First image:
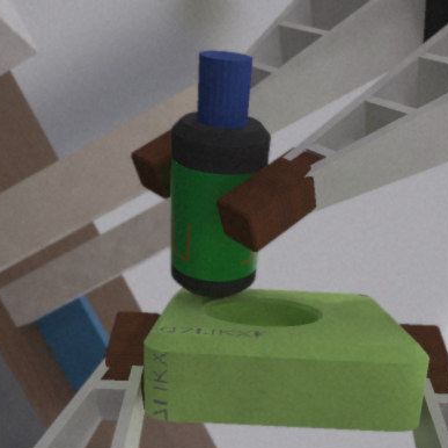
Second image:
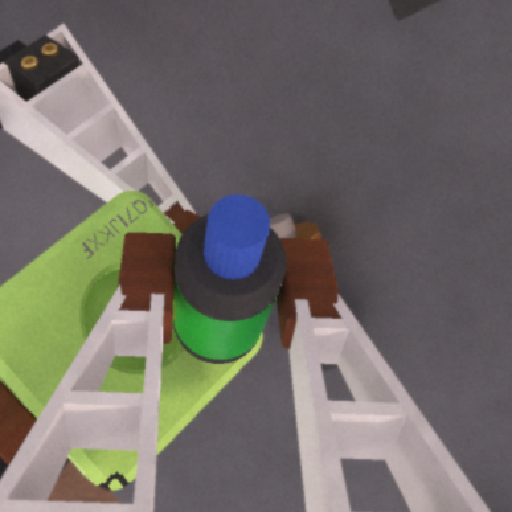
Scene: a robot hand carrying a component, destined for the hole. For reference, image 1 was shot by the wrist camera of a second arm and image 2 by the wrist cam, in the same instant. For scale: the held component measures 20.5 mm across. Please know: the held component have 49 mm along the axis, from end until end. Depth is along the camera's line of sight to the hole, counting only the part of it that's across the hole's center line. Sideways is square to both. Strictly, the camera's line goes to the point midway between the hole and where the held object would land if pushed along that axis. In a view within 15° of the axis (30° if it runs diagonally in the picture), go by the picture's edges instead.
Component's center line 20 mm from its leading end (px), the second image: [224, 290]
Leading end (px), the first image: [213, 280]

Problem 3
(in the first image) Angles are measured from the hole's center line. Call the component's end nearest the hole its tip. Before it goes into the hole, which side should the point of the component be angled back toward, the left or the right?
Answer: It should be angled back toward the right.

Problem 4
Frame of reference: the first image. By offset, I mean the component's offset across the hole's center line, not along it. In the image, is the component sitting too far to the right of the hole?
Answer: No

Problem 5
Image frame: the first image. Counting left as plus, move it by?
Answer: -11.8 mm

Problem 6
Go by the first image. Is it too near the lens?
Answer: No
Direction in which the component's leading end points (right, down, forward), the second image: [-0.03, 0.44, 0.90]
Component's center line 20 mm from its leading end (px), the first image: [217, 201]
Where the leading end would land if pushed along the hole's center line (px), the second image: [211, 325]
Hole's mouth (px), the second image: [138, 315]
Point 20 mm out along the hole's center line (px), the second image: [159, 300]
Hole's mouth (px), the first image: [262, 310]

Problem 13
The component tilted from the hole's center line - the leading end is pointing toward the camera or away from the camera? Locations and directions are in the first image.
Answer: Away
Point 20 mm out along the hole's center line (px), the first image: [267, 218]
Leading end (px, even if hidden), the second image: [217, 323]
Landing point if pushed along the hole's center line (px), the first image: [212, 294]
